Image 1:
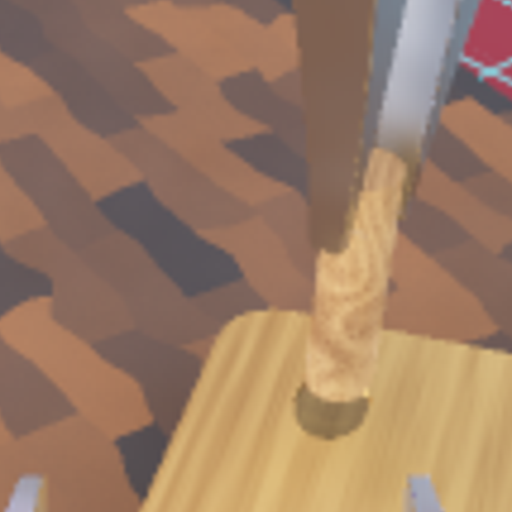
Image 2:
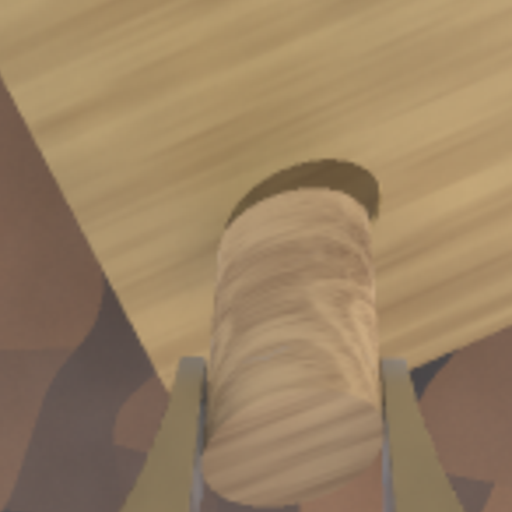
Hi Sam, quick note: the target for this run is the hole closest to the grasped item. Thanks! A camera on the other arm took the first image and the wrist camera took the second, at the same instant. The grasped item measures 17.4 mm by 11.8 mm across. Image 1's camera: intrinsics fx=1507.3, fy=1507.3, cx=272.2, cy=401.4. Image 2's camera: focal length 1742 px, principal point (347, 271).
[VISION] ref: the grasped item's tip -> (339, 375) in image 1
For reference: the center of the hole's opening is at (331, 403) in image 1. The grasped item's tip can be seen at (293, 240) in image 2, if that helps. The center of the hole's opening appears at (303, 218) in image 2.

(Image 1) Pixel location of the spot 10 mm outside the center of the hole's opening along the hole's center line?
(336, 359)
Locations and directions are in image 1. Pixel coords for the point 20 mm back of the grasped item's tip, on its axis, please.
(353, 273)
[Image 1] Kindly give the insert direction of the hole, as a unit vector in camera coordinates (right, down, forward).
[-0.05, 0.74, 0.67]
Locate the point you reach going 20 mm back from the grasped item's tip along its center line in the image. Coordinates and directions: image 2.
(293, 337)
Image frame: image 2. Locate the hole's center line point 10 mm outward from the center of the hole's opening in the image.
(318, 257)
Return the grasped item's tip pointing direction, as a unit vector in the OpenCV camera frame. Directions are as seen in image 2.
[-0.02, -0.50, 0.87]
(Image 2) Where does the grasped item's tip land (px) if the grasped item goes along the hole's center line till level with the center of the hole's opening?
(286, 221)
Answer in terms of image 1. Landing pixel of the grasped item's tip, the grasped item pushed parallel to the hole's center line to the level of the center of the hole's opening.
(337, 397)
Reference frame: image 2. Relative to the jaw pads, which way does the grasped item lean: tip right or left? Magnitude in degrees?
0°
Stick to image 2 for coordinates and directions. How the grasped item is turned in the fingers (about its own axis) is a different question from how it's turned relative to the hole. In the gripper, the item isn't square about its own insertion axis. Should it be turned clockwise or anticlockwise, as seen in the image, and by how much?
clockwise, 24°
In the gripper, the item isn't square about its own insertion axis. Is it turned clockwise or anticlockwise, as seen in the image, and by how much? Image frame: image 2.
anticlockwise, 24°
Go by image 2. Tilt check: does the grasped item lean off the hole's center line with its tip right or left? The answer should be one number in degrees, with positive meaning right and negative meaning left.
10
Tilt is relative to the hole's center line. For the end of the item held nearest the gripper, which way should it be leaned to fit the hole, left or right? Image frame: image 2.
right
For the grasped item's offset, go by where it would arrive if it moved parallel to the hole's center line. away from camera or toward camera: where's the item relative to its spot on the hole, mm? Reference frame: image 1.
away from camera, 2 mm
